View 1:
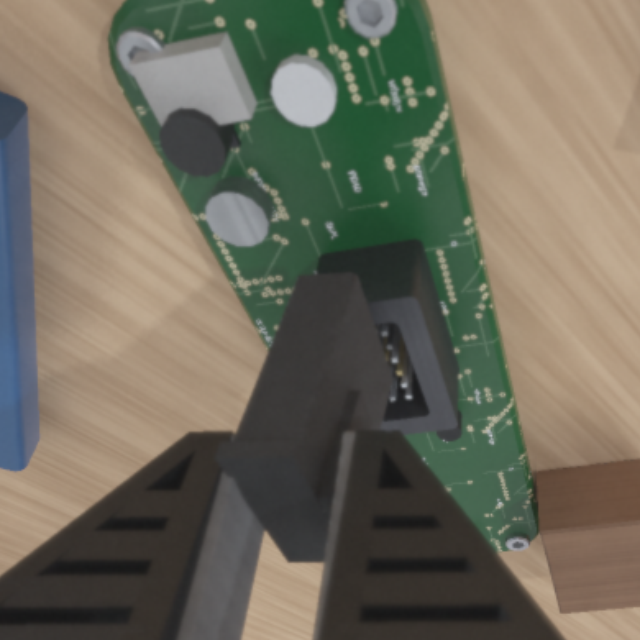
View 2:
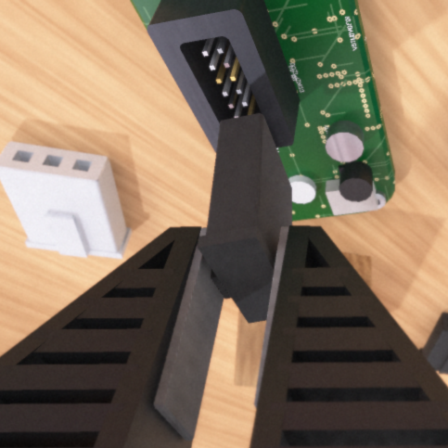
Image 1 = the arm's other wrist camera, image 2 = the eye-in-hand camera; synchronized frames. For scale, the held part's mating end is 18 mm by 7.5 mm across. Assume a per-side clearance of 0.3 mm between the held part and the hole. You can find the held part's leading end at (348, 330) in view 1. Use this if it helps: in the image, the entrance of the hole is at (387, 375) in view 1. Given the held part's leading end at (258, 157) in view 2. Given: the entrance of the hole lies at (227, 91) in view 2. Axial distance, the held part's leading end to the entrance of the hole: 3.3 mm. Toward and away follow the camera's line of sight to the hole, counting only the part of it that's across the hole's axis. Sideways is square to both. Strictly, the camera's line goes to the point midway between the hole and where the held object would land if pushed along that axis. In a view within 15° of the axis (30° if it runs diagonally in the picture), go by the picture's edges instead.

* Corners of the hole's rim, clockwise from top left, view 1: (338, 329), (397, 321), (431, 415), (379, 422)
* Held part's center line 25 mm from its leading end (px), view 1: (298, 489)
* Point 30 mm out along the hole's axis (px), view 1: (367, 555)
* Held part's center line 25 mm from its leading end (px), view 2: (253, 266)
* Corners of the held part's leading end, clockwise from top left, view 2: (218, 119), (262, 111), (293, 189), (255, 196)
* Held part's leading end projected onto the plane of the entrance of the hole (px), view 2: (261, 144)
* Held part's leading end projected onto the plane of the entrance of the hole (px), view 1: (351, 313)
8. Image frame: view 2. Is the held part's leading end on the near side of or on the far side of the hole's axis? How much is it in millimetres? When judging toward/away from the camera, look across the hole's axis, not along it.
Far side, 9.0 mm
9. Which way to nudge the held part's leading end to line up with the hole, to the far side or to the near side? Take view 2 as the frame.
Near side
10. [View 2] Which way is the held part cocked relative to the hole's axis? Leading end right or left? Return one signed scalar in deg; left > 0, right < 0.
+5
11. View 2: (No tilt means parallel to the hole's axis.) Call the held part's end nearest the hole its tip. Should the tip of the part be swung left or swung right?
It should be swung right.
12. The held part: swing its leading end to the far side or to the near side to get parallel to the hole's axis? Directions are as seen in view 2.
Near side
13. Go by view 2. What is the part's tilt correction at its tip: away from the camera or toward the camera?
The tip needs 3° toward the camera.
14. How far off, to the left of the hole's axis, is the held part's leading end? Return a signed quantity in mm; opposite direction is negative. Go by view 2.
-7.5
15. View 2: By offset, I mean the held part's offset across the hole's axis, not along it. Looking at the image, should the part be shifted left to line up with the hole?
Yes
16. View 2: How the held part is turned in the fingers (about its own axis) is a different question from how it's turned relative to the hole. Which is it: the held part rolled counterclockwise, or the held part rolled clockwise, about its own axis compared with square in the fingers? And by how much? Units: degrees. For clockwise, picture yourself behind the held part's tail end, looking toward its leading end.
Counterclockwise, 8°
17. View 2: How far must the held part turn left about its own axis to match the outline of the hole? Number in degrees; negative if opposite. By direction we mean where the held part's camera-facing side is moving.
+2
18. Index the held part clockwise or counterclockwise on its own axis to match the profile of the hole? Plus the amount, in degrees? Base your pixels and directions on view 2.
Counterclockwise, 2°
